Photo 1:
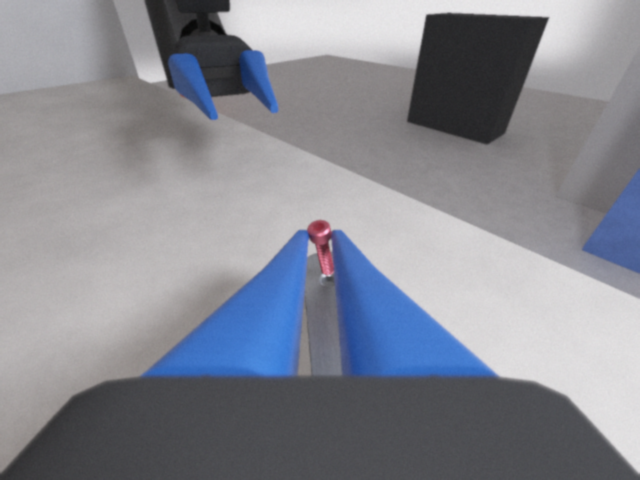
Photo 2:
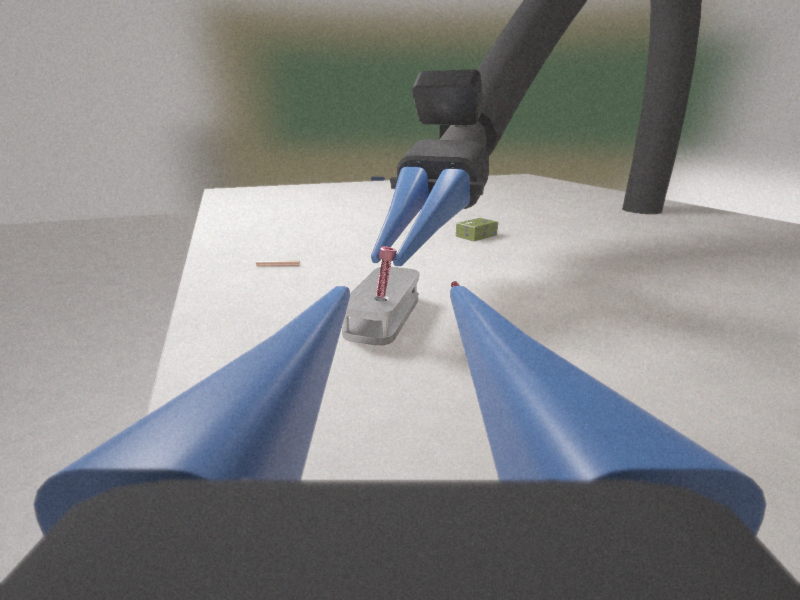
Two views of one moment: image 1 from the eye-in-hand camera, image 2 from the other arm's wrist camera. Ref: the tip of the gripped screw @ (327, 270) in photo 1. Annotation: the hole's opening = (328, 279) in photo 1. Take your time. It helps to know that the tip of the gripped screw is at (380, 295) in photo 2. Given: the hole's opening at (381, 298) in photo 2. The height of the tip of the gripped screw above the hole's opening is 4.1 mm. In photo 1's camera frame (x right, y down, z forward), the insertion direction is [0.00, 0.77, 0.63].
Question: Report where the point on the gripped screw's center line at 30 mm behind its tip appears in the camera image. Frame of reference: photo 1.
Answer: (320, 236)

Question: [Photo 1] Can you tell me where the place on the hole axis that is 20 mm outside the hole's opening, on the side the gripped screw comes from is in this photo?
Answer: (329, 255)

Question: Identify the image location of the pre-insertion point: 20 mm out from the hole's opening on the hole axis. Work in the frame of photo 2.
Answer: (381, 274)

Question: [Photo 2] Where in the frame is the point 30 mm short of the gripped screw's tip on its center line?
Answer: (387, 258)

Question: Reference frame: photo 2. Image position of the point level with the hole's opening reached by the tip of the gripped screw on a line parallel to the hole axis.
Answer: (380, 300)

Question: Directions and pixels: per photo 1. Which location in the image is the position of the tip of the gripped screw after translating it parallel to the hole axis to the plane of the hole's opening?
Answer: (327, 275)

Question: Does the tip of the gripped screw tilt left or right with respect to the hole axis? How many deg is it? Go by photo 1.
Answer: right, 8 degrees

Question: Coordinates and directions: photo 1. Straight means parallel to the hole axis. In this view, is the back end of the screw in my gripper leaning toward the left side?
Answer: Yes

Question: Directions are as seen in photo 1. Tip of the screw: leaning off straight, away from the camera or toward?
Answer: Away

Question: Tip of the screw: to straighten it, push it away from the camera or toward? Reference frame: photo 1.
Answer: Toward

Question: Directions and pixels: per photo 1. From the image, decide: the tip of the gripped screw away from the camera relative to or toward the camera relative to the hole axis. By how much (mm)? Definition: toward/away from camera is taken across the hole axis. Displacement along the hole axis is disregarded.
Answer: away, 3.5 mm

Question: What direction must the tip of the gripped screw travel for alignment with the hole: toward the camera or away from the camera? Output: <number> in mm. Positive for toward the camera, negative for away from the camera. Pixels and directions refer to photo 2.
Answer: -3.5

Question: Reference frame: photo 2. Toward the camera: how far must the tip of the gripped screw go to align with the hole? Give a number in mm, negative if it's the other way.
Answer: -3.5
